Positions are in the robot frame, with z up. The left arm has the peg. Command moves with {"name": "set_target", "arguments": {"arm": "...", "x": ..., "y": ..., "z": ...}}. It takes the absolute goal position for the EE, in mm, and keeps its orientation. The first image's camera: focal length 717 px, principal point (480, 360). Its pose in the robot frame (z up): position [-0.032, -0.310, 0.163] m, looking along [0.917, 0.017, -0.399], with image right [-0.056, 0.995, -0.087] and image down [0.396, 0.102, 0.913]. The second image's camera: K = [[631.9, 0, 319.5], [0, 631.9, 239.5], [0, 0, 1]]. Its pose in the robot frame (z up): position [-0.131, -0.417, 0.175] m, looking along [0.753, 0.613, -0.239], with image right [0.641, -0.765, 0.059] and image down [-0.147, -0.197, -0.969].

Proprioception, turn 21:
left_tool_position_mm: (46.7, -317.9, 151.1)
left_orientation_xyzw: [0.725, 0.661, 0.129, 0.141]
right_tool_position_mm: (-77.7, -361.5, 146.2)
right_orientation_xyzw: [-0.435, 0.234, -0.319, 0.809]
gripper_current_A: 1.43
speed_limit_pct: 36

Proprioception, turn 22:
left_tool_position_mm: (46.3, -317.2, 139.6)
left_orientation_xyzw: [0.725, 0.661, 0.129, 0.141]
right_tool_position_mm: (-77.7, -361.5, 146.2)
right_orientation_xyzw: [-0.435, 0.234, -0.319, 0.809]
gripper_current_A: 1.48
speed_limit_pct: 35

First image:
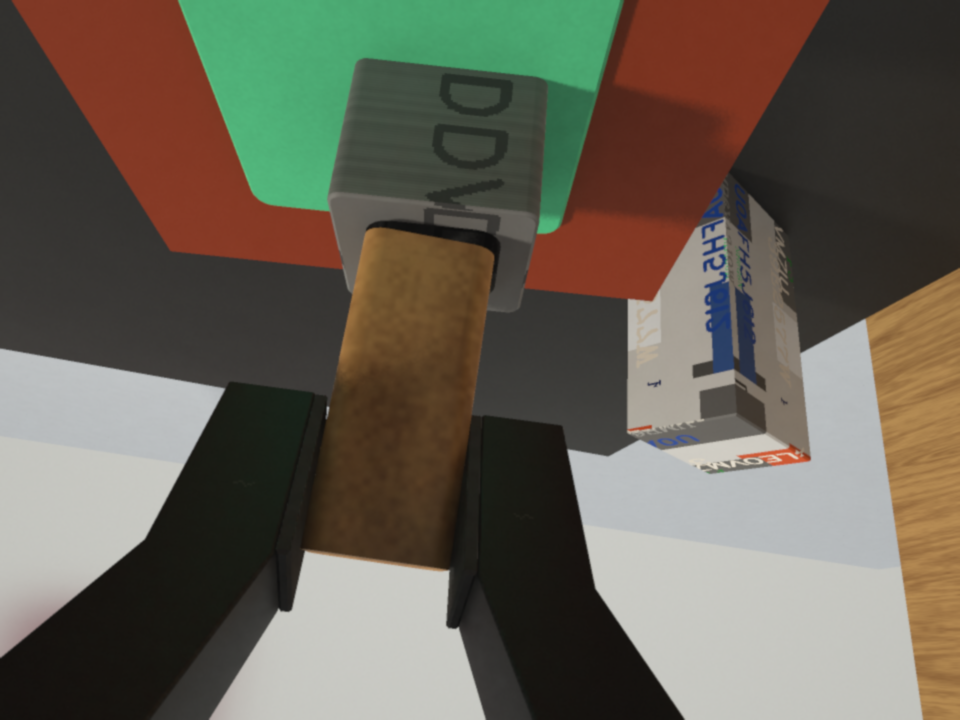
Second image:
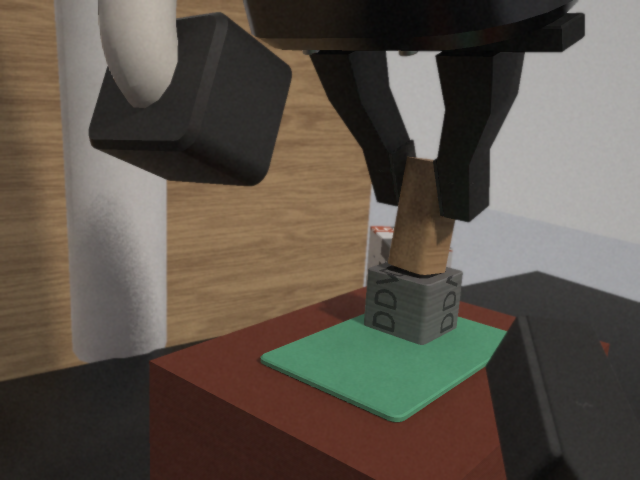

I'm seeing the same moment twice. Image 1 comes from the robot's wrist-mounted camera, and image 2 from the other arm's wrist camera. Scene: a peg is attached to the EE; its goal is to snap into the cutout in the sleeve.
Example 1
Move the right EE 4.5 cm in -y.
{"name": "set_target", "arguments": {"arm": "right", "x": -77.7, "y": -406.5, "z": 146.2}}
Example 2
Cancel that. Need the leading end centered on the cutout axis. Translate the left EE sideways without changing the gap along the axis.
{"name": "set_target", "arguments": {"arm": "left", "x": 47.3, "y": -316.6, "z": 139.6}}
